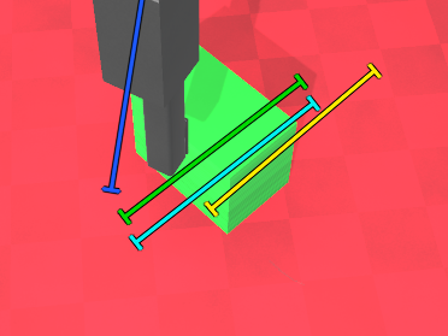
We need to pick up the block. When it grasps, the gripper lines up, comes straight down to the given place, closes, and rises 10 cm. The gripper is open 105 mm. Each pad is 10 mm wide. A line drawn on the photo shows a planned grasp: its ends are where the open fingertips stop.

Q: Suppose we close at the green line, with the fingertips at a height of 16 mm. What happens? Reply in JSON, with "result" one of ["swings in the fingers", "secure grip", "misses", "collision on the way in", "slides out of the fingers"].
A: {"result": "secure grip"}
